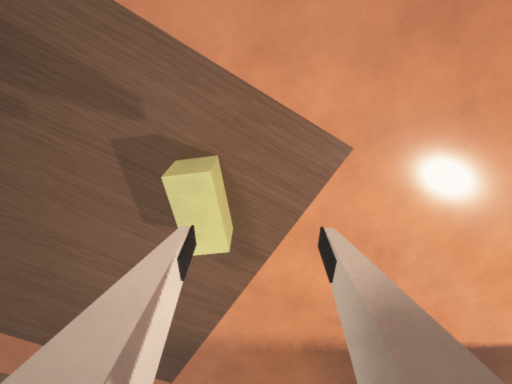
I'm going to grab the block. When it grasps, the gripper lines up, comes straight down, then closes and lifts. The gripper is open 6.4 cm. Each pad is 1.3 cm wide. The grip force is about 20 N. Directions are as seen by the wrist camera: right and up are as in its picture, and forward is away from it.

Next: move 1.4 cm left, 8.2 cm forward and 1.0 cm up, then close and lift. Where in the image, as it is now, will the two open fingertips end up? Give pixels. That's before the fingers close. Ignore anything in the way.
(202, 206) and (277, 207)

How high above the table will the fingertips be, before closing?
1.0 cm

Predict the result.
A finger hits the block on the way in.
